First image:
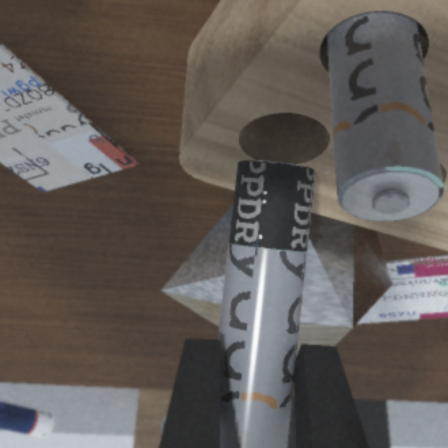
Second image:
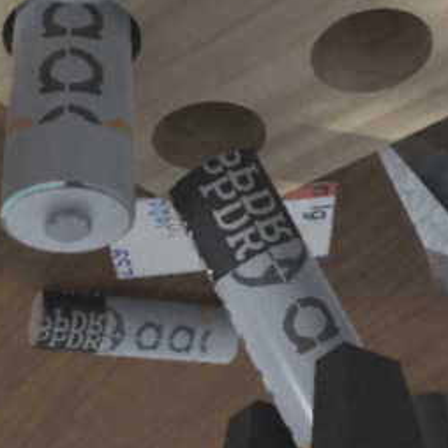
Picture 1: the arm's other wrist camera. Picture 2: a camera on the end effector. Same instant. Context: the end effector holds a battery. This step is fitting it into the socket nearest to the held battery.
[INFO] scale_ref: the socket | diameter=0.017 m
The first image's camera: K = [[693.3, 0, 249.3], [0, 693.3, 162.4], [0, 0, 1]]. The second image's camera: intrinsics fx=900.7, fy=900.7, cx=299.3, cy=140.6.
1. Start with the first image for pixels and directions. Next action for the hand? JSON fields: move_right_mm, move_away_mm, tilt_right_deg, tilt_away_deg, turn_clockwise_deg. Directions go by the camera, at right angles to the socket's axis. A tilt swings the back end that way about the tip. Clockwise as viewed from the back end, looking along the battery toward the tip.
{"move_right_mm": 1.4, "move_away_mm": -0.3, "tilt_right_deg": 7, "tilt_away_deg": -28, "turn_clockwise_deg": 0}
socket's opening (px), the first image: x=284, y=140
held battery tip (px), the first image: x=276, y=165
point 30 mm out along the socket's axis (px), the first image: x=286, y=290
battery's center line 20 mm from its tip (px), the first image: x=264, y=274
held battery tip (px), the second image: x=210, y=172
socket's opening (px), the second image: x=209, y=137
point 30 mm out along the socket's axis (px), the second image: x=226, y=324
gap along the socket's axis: 5.3 mm
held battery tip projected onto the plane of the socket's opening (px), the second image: x=208, y=143
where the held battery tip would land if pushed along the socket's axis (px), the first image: x=276, y=141
